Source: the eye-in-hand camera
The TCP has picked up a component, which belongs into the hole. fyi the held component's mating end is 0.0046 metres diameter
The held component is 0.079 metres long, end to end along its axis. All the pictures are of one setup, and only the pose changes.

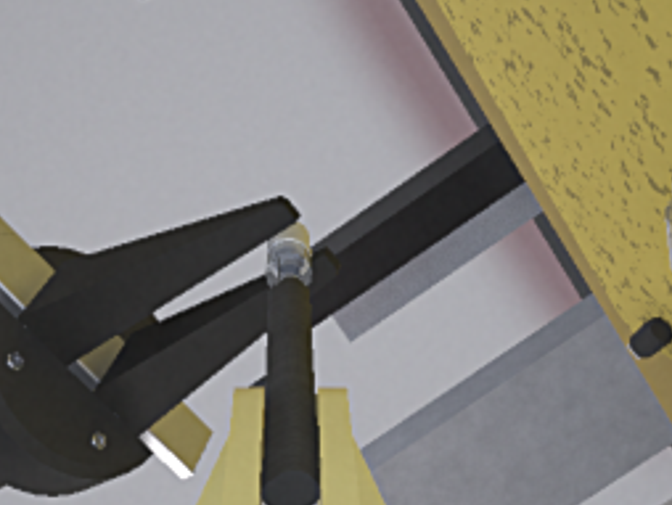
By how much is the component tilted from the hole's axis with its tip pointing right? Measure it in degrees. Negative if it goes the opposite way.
0

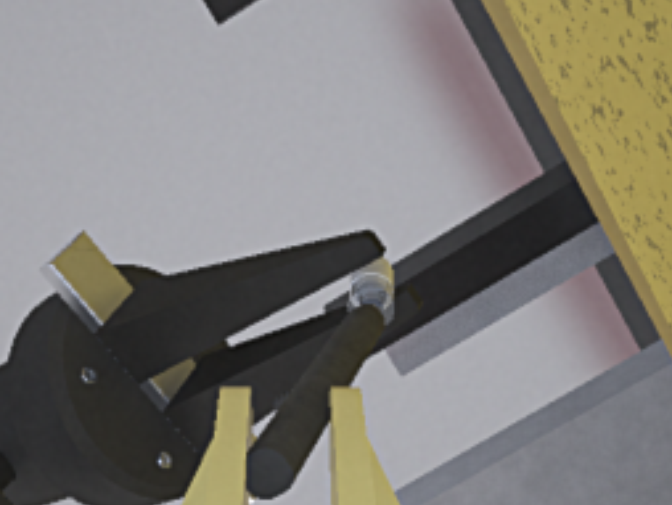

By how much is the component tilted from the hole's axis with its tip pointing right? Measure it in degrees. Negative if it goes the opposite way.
12

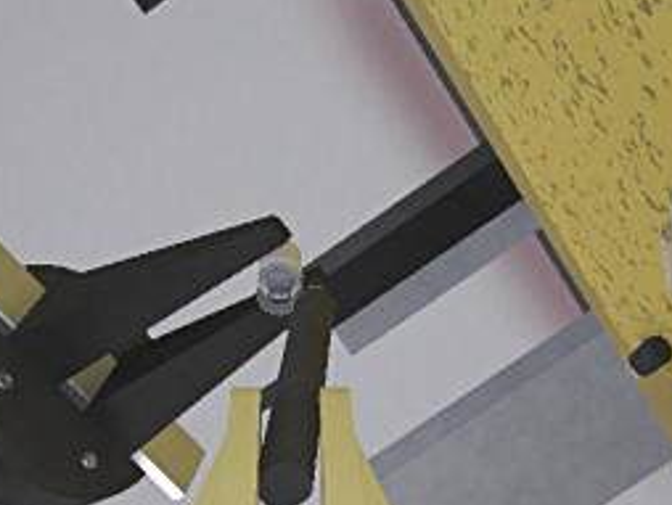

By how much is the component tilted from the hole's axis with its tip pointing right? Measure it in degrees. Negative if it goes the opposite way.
5

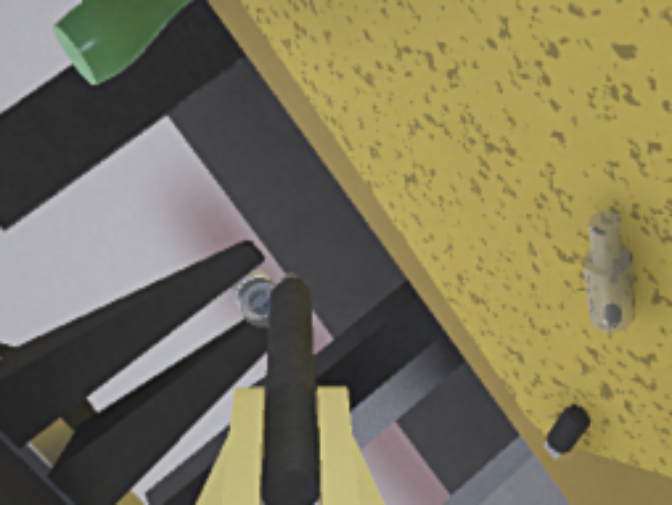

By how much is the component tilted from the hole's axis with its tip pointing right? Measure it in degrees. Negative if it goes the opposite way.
9
